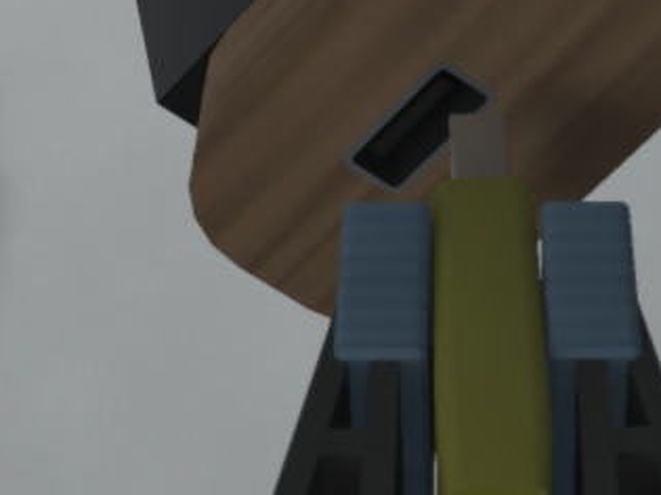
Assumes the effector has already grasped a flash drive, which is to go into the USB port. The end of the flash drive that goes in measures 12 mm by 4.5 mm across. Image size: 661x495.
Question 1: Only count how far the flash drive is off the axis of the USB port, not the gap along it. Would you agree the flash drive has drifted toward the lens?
Yes
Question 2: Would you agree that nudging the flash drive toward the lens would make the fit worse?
Yes
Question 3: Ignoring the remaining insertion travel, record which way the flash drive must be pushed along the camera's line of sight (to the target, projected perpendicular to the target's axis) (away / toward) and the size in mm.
Away, 1.5 mm
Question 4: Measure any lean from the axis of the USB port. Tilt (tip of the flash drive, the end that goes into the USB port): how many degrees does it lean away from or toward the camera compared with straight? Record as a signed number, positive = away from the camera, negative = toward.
3°
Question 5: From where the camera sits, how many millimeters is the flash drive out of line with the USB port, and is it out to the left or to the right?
4.9 mm, to the right
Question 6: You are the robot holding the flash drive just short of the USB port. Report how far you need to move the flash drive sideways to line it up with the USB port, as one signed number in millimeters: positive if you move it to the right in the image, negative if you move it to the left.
-4.9 mm
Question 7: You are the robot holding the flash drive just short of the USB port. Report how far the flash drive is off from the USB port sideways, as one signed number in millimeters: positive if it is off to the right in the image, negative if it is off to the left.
+4.9 mm
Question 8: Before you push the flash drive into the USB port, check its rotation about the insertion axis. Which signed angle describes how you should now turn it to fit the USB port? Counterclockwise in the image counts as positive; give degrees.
-40°
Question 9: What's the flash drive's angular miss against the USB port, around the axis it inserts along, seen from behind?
40 degrees counterclockwise
